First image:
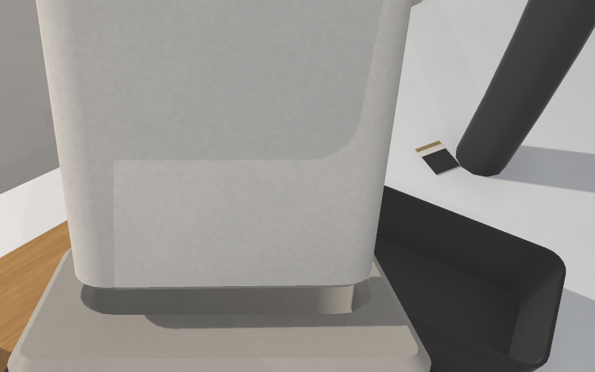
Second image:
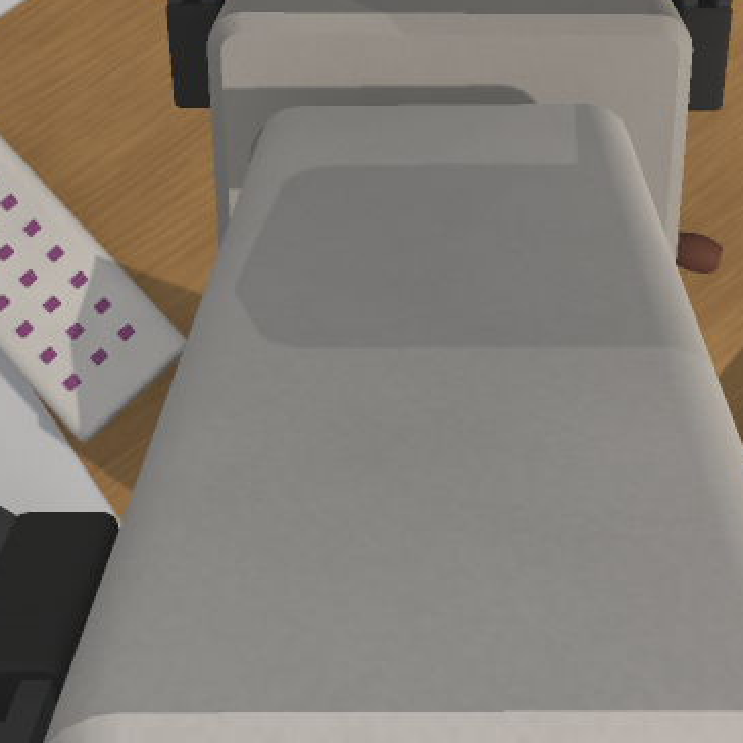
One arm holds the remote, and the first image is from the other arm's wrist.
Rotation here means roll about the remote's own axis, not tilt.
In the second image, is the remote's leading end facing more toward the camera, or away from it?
away
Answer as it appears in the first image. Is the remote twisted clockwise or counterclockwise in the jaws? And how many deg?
0°
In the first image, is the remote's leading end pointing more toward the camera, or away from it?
away
